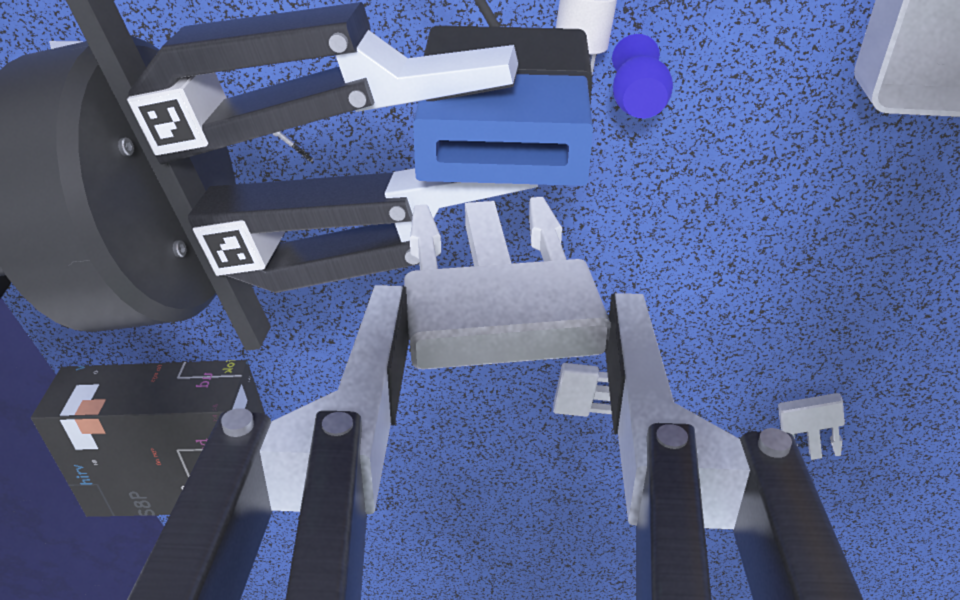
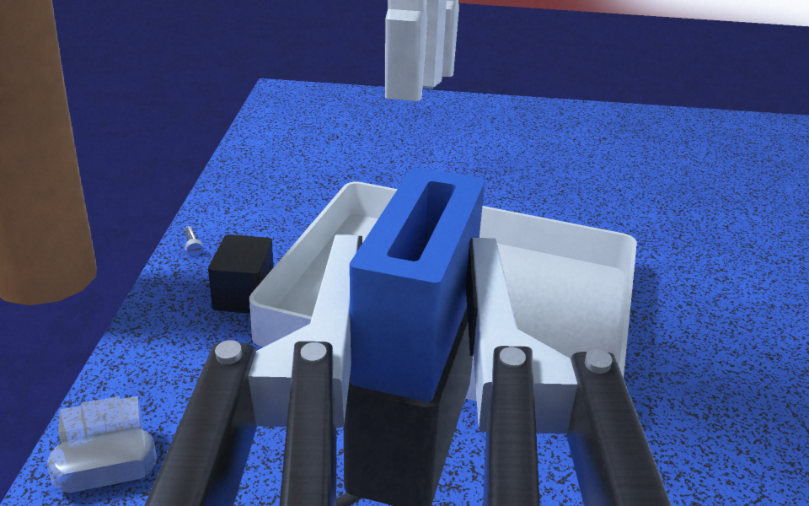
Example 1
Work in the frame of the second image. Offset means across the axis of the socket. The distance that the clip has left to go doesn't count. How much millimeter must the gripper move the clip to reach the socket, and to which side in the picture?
2 mm to the right
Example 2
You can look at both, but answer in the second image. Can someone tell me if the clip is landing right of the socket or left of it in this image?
It's landing left of it.
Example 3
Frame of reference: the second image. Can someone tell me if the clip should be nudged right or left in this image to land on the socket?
It should be nudged right.
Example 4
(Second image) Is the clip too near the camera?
Yes
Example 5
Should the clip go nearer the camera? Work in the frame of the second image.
No
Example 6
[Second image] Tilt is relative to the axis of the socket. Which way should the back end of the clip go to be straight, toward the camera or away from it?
Toward the camera, by 10°.
